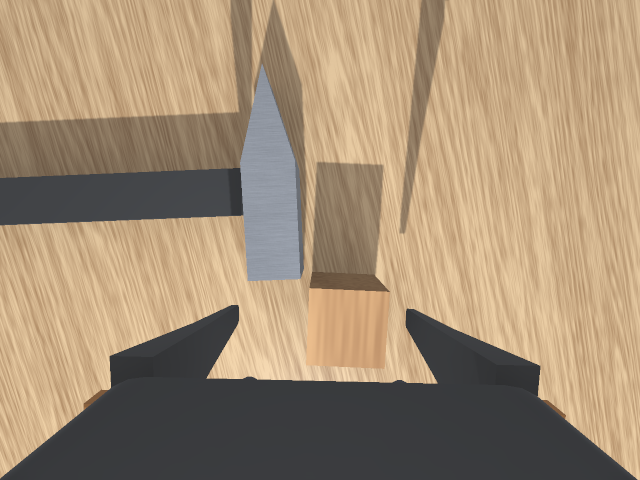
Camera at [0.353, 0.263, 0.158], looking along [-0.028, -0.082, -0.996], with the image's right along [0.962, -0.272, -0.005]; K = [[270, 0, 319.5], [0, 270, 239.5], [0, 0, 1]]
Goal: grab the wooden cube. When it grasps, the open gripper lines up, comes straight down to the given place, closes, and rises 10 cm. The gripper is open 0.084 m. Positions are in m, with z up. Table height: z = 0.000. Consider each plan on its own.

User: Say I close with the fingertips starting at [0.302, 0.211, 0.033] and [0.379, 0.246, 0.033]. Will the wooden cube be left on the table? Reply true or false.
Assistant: true

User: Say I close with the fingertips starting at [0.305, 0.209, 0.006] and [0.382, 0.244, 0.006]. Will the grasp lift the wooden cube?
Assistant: No.
